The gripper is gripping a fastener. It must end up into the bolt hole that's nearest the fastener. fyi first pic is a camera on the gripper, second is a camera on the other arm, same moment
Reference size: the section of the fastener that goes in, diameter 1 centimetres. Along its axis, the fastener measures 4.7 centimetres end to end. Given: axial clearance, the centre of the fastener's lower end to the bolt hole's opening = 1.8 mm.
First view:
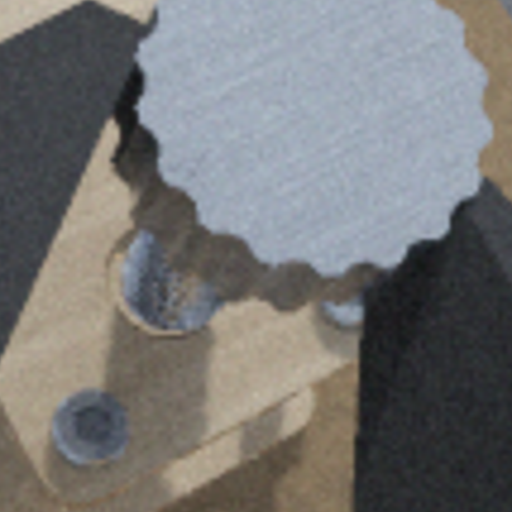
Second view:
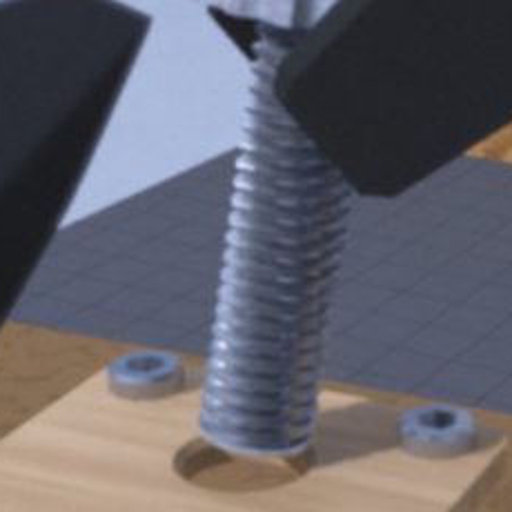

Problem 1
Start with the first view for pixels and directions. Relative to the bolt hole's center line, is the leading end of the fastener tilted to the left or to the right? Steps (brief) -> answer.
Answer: Leading end at (171, 282)
30 mm back along its center line: (252, 178)
If it were straight, that would be at (271, 125)
The difference has a component of 17.0 px to the left
At about 12.79 px/mm, that's 17.0 / 12.79 = 1.3 mm
Its top leans asin(1.3 / 30) = 2° that way, so its leading end points to the right
Answer: right
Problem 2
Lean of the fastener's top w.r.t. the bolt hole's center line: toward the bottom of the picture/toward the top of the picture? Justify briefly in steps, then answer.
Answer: Leading end at (171, 282)
30 mm back along its center line: (252, 178)
If it were straight, that would be at (271, 125)
The difference has a component of 53.6 px toward the bottom of the picture
At about 11.54 px/mm, that's 53.6 / 11.54 = 4.6 mm
Its top leans asin(4.6 / 30) = 9° that way, so its leading end points toward the top of the picture
Answer: down
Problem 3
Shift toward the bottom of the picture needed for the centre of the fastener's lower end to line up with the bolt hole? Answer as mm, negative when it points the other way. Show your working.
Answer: Leading end at (171, 282), bolt hole at (166, 279)
Gap along the axis ≈ 1.8 mm
Pushed straight in, it lands at (166, 290)
Its miss has a component of 10.7 px toward the bottom of the picture
Scale that way ≈ 9.88 px/mm
Offset = 10.7 / 9.88 = 1.1 mm
Answer: -1.1
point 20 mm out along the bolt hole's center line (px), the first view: (227, 183)
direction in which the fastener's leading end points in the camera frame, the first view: [-0.28, 0.41, 0.87]
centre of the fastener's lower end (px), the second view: (255, 435)
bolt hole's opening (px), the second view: (244, 458)
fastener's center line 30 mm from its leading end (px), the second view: (307, 91)
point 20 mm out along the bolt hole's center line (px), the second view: (239, 233)
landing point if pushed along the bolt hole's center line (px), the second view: (255, 455)
